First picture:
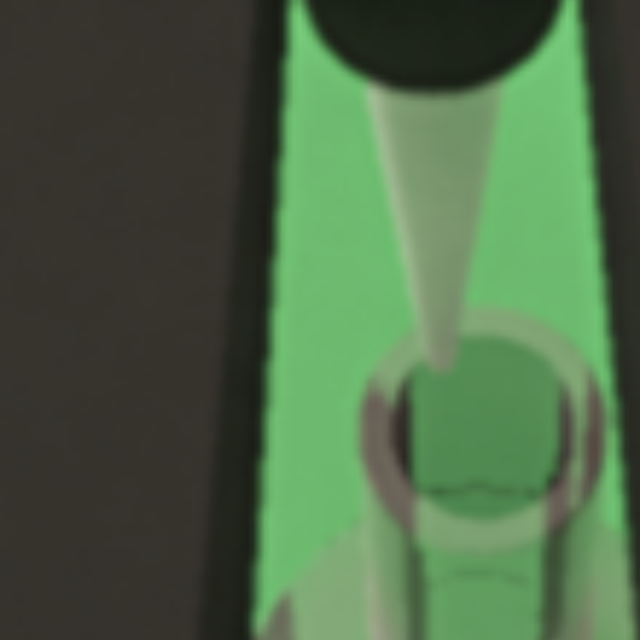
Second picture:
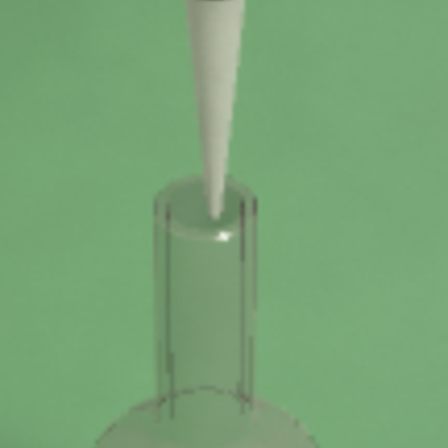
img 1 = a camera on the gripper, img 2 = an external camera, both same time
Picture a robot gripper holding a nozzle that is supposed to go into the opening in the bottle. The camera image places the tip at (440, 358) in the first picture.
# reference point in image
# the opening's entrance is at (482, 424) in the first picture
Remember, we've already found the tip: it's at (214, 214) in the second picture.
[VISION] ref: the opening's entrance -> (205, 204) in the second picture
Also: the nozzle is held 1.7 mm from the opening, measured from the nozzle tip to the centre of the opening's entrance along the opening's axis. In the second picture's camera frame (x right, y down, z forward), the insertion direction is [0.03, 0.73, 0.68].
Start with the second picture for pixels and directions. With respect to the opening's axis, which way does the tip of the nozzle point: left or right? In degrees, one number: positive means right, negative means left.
0
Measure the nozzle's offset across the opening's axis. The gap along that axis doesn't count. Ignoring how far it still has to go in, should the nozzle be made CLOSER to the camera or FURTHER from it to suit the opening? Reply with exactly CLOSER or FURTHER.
FURTHER
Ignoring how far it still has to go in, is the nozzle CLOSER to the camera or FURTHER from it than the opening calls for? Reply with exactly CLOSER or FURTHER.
CLOSER
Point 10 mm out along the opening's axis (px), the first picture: (483, 358)
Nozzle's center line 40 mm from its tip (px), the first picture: (434, 50)
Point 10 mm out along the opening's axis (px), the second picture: (205, 157)
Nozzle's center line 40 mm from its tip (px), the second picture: (214, 12)
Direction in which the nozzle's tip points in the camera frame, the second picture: [0.03, 0.73, 0.68]
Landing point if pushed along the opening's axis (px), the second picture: (214, 222)
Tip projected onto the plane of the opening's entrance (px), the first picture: (440, 369)
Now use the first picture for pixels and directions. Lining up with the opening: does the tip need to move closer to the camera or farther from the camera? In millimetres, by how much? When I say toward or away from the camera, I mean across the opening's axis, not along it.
Closer, 3.8 mm
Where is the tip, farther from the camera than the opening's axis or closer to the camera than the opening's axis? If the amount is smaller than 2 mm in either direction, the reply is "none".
Farther
